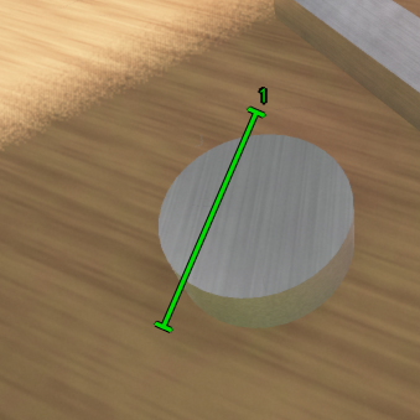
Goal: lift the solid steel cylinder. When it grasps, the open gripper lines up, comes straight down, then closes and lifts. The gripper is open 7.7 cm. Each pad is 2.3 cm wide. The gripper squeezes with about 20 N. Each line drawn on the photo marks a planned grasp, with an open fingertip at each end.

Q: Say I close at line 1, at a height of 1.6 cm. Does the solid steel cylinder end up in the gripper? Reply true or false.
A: true
